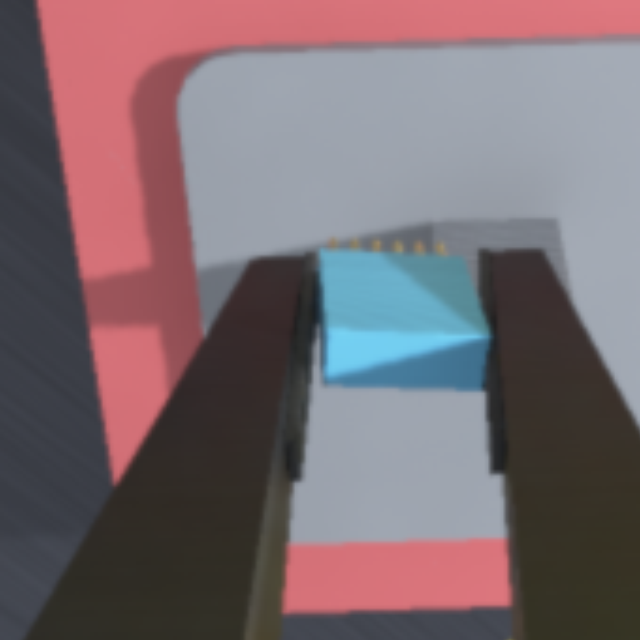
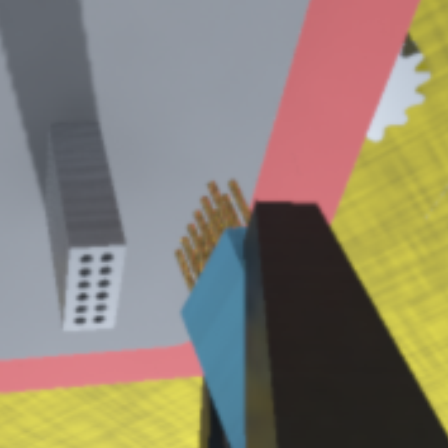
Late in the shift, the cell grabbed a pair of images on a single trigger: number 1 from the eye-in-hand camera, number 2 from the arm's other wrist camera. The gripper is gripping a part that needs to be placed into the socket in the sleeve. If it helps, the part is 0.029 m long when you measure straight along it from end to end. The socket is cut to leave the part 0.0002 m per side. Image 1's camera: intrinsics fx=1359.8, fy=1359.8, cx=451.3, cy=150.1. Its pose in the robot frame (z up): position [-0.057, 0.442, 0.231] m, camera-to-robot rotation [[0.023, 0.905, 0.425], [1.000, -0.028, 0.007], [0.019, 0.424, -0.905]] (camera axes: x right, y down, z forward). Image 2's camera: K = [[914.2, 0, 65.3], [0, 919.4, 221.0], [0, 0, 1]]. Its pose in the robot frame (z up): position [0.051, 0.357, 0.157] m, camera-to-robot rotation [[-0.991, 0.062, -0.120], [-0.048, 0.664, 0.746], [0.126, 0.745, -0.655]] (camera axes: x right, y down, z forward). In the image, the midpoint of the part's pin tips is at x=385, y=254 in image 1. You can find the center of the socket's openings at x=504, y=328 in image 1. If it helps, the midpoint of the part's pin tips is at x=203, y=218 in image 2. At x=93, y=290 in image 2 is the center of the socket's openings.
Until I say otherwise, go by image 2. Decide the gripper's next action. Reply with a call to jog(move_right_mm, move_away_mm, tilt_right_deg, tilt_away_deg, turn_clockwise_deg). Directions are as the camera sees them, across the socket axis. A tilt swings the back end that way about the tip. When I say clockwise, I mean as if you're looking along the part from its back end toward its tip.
jog(-15.0, 10.6, -6, -8, -7)
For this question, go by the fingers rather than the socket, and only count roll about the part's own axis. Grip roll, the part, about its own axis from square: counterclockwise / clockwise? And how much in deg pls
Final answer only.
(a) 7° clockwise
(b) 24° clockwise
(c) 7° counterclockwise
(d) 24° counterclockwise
a
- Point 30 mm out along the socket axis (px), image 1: x=519, y=485
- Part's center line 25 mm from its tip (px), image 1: x=403, y=344
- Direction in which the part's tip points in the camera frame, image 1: [-0.12, -0.29, 0.95]
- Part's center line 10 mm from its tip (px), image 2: x=234, y=290
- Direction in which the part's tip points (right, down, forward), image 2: [-0.25, -0.79, 0.55]
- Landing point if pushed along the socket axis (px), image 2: x=201, y=209
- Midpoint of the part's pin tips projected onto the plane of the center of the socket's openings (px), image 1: x=385, y=248
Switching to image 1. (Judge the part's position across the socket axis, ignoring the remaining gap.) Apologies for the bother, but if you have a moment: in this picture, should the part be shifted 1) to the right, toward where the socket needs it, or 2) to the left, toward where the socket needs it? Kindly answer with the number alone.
1
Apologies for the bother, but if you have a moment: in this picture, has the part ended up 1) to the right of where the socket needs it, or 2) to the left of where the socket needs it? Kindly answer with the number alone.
2
